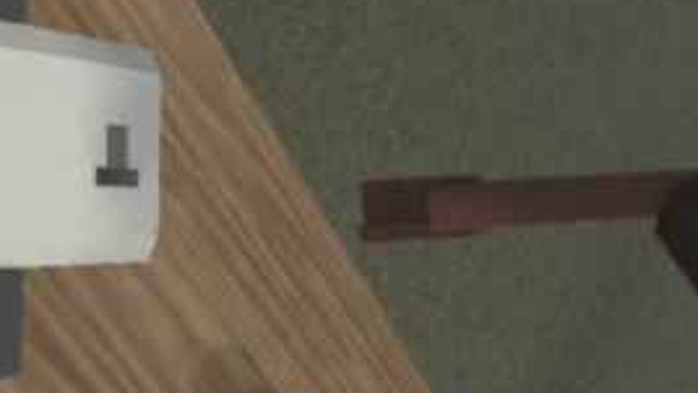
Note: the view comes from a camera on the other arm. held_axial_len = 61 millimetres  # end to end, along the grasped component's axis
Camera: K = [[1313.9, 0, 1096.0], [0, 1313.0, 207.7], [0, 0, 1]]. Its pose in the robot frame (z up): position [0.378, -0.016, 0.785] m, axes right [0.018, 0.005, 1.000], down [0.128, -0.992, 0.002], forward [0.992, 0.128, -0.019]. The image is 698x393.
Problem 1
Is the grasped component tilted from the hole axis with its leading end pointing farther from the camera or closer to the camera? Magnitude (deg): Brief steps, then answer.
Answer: If it were straight, the grasped component would be seen about 64° from end-on
It's seen about 75° from end-on
Its rear end leans 75 - 64 = 11° farther from the camera, so its leading end points closer to the camera
So: 11 degrees closer
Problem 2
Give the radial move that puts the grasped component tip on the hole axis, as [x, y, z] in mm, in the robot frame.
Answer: [2.4, 4.7, -0.2]
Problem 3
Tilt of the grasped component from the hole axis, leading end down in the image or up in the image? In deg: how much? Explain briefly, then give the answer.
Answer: Leading end at [366, 210]
20 mm back along its center line: [629, 194]
If it were straight, that would be at [619, 212]
The difference has a component of 16.8 px up in the image
At about 12.13 px/mm, that's 16.8 / 12.13 = 1.4 mm
Its rear end leans asin(1.4 / 20) = 4° that way, so its leading end points down in the image
So: 4 degrees down
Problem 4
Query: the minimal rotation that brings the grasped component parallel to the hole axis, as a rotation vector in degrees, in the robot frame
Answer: [6, -10, 0]
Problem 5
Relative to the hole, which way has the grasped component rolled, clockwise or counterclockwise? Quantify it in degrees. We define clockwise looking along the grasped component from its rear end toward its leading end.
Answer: 6 degrees counterclockwise
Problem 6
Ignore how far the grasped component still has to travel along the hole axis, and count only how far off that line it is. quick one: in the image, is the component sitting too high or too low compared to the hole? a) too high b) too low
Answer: b
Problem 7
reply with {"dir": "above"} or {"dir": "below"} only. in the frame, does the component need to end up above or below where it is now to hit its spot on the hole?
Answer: {"dir": "above"}
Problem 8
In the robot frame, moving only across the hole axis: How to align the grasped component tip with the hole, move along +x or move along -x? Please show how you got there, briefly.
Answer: Move down in the image ≈ -4.3 mm, along [0.14, -0.99, -0.01]
Move farther from the camera ≈ 3.1 mm, along [0.99, 0.14, -0.07]
x: -4.3 × 0.14 + 3.1 × 0.99 = 2.5 mm
So: +x
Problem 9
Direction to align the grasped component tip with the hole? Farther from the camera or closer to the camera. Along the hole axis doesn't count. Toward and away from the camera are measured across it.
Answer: farther
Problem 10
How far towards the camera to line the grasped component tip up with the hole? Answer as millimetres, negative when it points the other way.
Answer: -3.1
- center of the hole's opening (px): [118, 155]
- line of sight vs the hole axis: 56 degrees
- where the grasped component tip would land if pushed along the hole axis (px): [91, 208]
